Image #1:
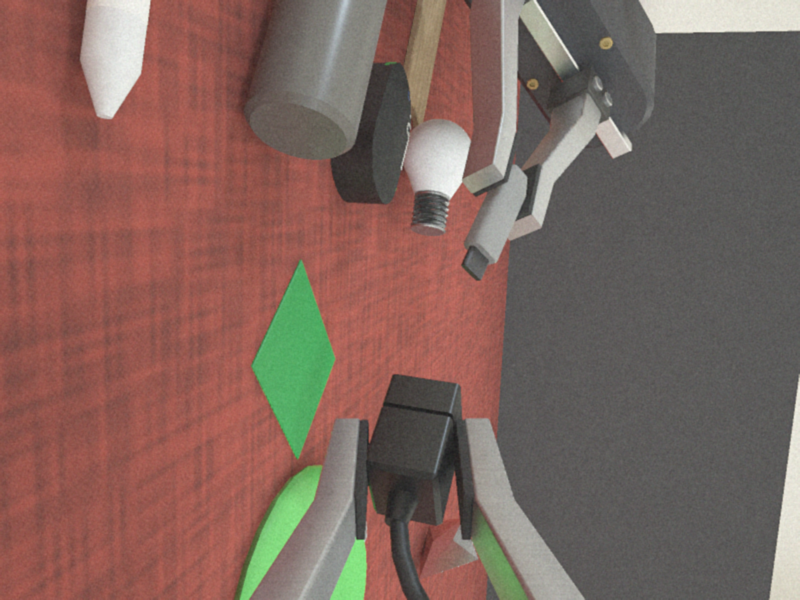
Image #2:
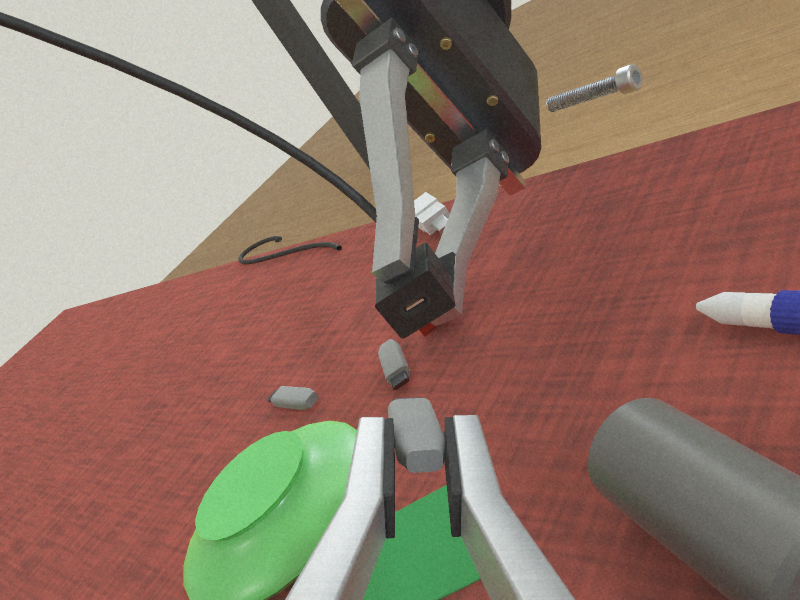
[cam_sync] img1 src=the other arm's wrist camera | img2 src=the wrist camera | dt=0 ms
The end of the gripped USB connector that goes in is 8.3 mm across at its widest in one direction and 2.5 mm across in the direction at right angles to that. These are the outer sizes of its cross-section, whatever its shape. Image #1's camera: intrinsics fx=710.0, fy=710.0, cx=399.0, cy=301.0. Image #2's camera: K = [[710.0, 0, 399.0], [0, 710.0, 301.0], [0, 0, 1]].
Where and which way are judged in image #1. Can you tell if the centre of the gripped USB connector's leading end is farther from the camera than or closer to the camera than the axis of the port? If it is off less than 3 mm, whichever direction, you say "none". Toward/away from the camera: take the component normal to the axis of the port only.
Farther
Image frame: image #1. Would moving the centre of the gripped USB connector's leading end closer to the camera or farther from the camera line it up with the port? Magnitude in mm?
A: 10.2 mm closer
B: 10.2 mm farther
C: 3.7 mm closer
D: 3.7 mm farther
C
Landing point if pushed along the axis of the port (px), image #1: x=431, y=416
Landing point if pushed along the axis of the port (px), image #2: x=404, y=310
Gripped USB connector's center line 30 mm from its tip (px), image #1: x=506, y=193
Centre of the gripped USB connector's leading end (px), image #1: x=470, y=273
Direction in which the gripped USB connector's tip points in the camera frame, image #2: [-0.09, -0.18, 0.98]
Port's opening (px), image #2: x=415, y=305
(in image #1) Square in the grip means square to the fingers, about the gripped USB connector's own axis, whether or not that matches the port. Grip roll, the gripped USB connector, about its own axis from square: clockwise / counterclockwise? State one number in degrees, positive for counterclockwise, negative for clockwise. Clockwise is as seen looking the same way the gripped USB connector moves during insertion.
1
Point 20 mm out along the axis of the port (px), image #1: x=446, y=343
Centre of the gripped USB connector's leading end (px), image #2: x=407, y=402
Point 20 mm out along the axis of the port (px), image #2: x=416, y=337
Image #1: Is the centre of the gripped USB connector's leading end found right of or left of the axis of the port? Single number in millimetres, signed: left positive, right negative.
-1.2
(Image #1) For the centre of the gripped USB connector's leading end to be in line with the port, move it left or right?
Left
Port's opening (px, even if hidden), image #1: x=428, y=407
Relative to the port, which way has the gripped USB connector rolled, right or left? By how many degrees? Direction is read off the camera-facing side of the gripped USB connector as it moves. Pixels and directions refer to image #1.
Left, 35°
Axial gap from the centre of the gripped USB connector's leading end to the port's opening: 50.3 mm
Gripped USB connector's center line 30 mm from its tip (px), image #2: x=420, y=445
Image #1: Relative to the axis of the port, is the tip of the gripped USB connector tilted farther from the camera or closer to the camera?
Farther
